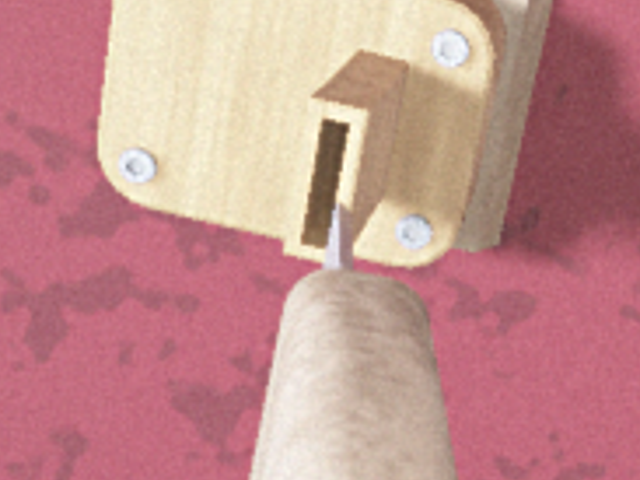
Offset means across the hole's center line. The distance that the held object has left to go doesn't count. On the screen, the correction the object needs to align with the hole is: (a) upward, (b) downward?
(a) upward

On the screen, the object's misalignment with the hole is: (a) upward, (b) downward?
(b) downward

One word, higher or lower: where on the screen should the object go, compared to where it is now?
higher

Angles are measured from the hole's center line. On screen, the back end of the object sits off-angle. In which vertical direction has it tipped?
Down

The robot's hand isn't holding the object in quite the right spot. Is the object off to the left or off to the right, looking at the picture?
It's off to the right.

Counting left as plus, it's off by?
-2.4 mm

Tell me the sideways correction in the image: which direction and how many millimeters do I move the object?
Left, 2.4 mm

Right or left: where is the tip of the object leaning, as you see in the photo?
left
